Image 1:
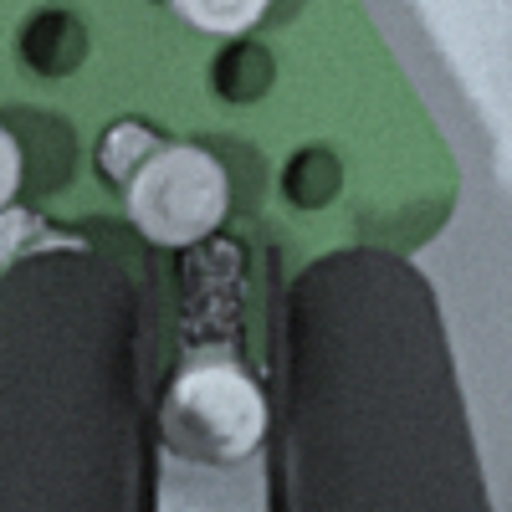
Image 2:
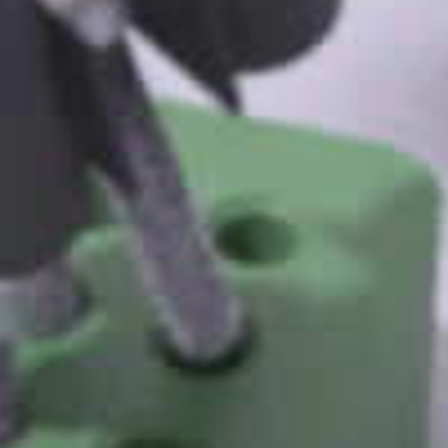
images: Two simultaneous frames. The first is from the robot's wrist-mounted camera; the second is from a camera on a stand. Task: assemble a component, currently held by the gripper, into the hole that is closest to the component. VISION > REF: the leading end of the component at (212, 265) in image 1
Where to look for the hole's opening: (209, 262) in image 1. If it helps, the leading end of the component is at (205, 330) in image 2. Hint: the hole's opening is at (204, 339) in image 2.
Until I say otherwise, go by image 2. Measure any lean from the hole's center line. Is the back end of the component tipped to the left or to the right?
left
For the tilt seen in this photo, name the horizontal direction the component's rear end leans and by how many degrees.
Left, 14.4°
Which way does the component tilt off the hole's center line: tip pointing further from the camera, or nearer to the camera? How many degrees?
further, 10.0 degrees
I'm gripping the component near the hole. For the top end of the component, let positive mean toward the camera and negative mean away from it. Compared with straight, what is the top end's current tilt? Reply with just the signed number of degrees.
10.0
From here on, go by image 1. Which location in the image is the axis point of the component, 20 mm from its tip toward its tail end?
(212, 325)
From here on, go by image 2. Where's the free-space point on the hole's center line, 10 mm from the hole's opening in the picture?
(205, 245)
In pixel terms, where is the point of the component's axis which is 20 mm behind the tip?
(141, 174)
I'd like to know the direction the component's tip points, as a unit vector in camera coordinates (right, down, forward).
[0.35, 0.64, 0.69]
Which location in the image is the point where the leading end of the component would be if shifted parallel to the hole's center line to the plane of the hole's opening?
(204, 339)
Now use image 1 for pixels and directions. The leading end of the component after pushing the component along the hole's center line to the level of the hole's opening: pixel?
(209, 262)
